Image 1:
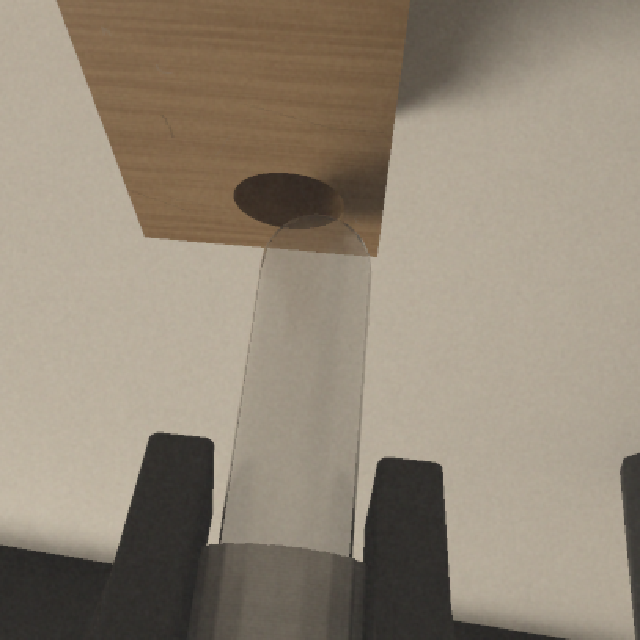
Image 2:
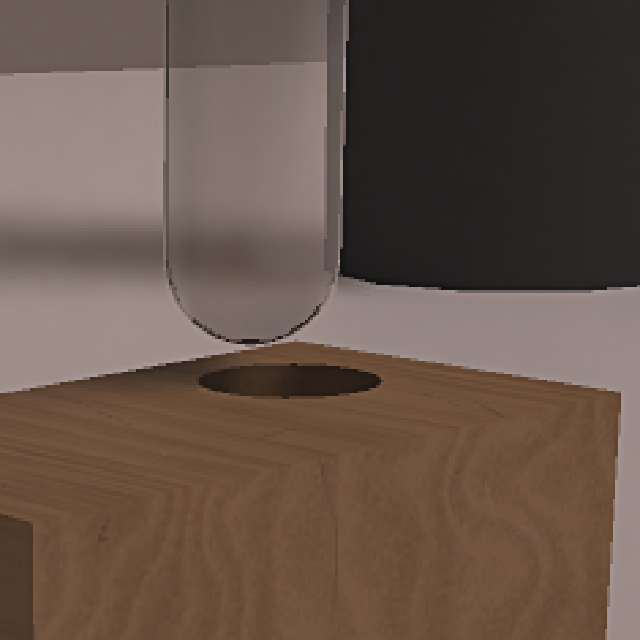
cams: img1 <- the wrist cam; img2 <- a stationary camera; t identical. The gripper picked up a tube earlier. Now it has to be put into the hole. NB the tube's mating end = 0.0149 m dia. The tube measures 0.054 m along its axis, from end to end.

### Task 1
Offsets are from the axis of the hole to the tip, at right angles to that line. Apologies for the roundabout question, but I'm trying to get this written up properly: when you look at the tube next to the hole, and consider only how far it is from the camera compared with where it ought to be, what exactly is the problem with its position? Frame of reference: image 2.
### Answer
It's too far from the camera
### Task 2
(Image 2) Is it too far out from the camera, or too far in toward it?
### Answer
Too far out from the camera, 3.4 mm.
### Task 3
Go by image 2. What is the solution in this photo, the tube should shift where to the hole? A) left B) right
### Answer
B
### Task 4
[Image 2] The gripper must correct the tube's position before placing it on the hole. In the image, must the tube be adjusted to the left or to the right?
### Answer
To the right
